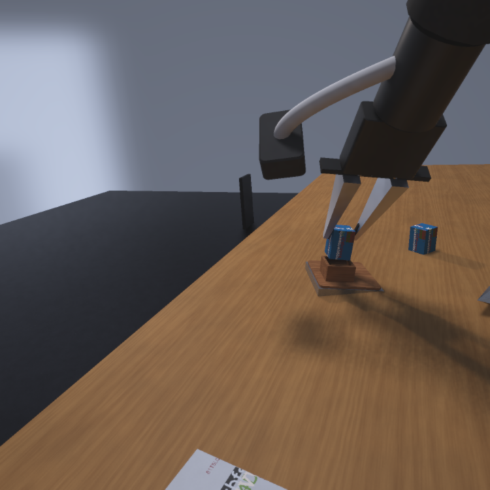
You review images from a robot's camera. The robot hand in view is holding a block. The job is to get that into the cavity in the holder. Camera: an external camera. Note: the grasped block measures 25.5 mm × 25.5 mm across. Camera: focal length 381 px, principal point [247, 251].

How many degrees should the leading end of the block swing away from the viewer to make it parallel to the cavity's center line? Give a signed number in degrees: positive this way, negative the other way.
1.1
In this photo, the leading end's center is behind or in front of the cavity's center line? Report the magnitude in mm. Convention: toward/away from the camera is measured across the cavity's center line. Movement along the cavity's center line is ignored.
Unclear from this view: probably between 7.0 mm in front and 8.0 mm behind. I'd look again from closer, or from another side.
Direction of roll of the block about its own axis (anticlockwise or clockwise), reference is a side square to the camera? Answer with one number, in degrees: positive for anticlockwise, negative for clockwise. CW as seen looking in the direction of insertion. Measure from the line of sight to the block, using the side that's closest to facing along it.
17.8
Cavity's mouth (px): [338, 260]
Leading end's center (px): [337, 256]
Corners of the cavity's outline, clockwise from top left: [325, 256], [346, 257], [352, 265], [330, 264]
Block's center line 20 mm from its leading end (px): [339, 240]
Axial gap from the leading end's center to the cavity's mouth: 4.2 mm
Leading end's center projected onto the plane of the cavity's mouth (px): [336, 259]
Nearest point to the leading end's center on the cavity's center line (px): [338, 257]
